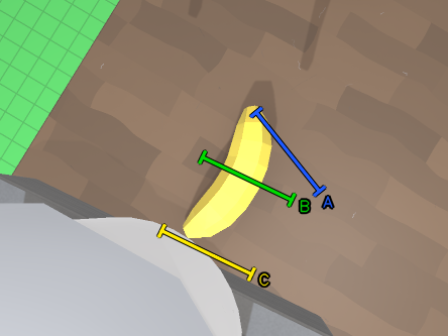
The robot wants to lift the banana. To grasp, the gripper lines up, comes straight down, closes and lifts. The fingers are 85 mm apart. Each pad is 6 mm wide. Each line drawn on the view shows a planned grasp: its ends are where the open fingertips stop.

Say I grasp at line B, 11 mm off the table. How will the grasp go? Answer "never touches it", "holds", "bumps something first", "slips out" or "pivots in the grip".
holds
